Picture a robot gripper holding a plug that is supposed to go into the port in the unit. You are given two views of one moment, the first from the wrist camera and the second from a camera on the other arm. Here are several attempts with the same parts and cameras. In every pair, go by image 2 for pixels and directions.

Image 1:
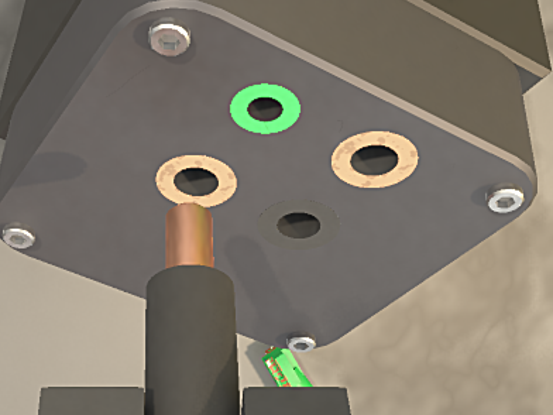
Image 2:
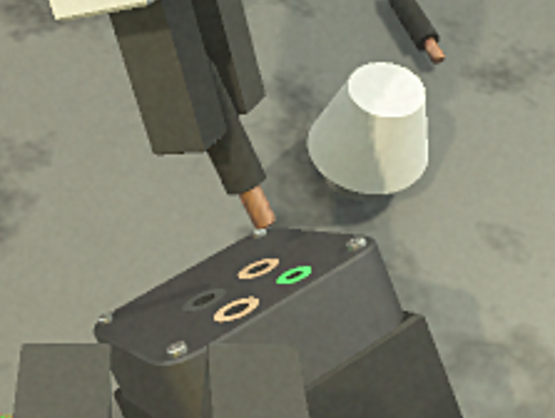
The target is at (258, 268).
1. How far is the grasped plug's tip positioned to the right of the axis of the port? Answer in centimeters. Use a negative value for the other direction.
0.56

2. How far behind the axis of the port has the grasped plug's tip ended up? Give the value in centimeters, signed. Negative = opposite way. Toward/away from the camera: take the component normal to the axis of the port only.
-0.35
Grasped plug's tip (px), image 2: (266, 225)

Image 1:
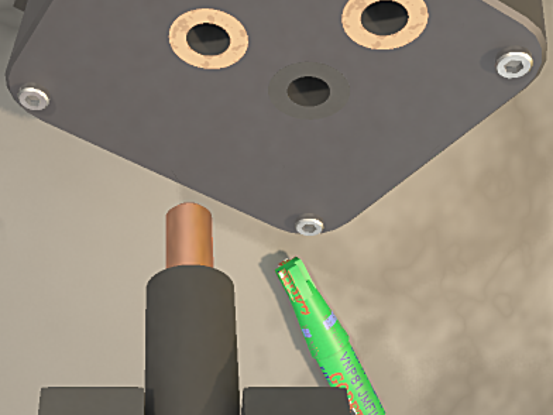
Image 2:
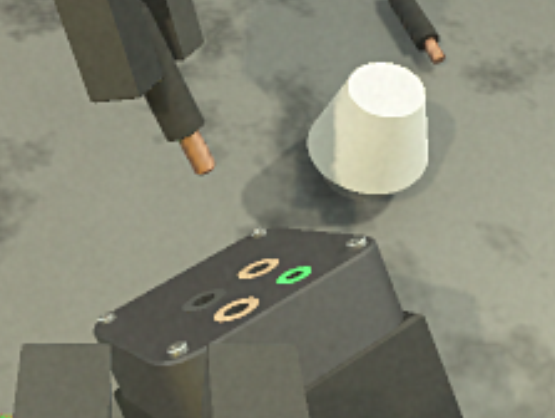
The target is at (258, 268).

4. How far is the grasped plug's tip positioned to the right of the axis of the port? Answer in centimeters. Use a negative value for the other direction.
-0.23

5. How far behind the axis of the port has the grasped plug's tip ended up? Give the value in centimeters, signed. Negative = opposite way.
0.09
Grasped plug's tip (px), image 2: (206, 171)

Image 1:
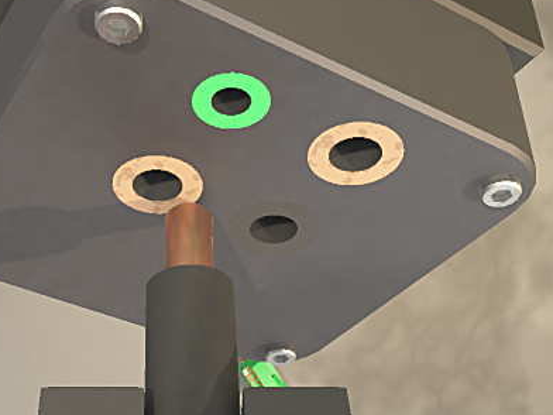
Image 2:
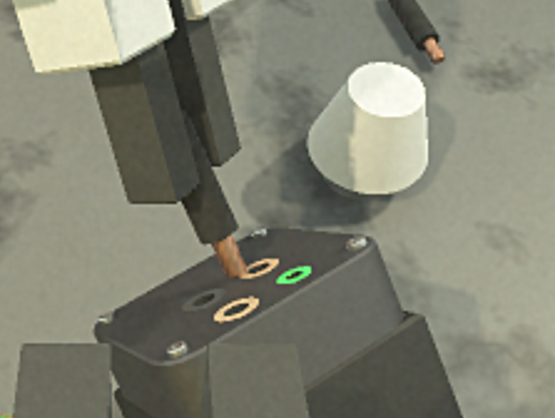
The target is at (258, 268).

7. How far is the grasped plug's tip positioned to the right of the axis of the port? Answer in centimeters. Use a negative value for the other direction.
-0.52

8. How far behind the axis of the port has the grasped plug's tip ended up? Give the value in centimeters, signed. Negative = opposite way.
-0.07
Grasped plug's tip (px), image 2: (237, 274)

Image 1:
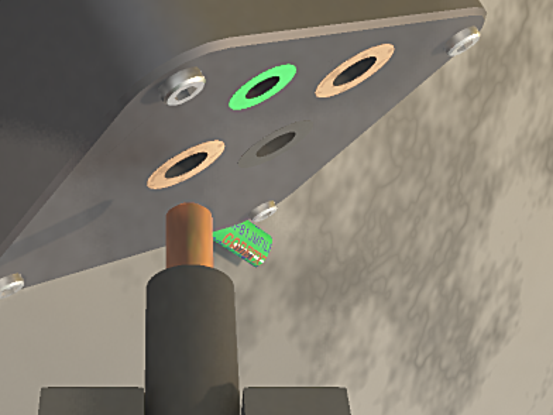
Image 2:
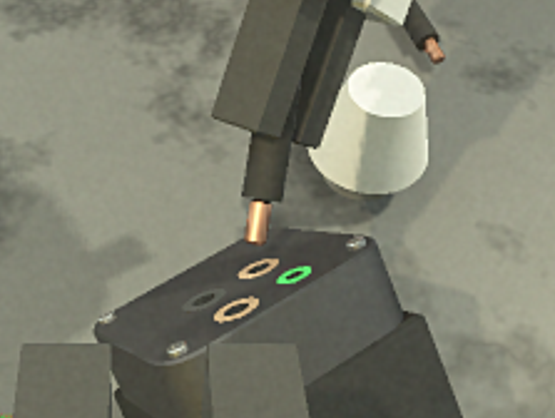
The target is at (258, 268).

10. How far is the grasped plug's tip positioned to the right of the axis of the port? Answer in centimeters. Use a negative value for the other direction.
0.14

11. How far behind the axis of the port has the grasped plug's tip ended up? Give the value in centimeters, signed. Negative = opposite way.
0.21
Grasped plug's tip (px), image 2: (254, 244)

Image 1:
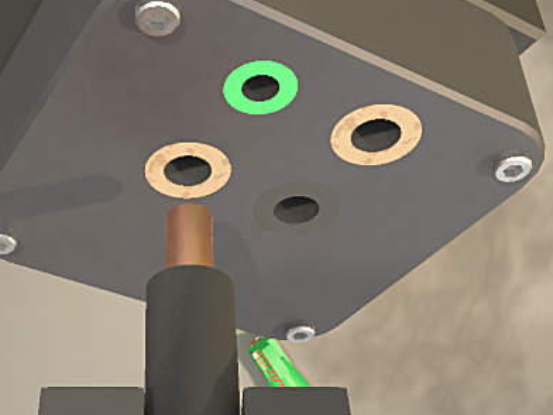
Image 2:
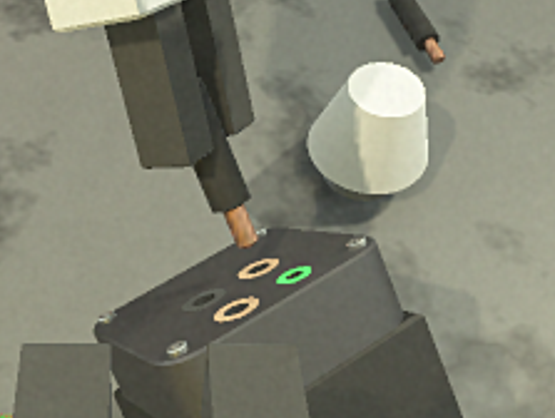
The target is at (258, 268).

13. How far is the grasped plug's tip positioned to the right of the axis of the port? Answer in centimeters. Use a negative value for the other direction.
0.00

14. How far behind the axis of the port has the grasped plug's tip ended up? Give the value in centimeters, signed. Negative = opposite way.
0.00
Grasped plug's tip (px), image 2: (248, 245)

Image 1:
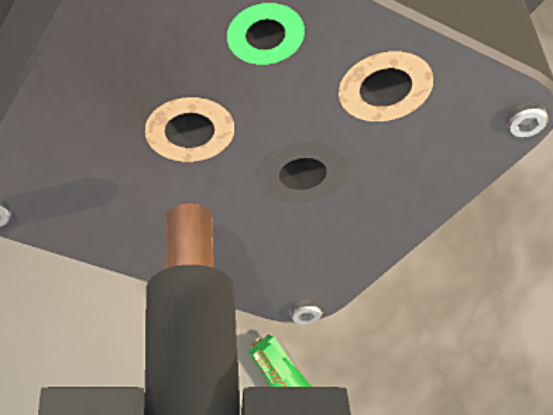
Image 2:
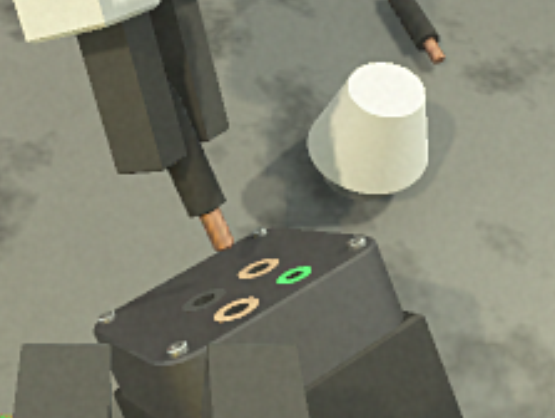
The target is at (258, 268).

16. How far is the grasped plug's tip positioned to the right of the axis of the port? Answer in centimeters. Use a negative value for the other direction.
-0.54

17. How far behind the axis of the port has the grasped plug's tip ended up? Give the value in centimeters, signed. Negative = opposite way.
0.44
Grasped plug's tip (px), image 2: (225, 248)
